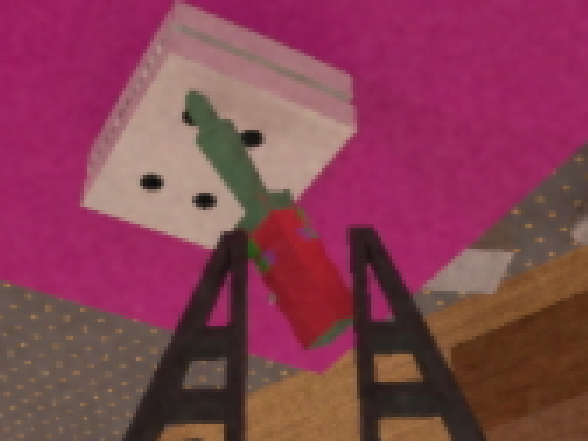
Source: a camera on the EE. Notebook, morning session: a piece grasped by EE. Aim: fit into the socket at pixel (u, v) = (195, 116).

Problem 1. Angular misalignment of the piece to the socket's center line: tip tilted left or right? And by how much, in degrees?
left, 29°
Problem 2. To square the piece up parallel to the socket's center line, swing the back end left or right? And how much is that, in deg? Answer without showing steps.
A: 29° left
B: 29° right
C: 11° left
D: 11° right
A
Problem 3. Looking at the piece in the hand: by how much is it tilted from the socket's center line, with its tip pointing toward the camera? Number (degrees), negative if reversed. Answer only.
12
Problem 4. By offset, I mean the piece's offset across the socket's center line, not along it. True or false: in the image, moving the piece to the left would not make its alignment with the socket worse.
False
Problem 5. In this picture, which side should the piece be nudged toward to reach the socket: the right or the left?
It should be nudged toward the right.
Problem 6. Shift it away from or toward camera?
Away
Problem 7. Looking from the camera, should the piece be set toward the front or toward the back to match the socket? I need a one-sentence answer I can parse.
It should be set toward the back.
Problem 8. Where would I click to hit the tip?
[190, 93]
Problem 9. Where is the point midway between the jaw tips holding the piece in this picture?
[298, 235]
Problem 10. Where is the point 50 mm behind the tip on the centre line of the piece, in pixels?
[325, 316]
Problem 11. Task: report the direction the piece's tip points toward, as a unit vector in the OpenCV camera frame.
[-0.47, -0.84, 0.27]
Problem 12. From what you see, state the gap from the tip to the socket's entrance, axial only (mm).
0.7 mm
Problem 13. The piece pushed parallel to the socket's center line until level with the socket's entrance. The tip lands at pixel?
[191, 91]
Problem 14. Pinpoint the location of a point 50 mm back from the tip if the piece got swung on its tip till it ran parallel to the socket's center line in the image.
[175, 313]
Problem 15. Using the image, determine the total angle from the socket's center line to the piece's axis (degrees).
32°
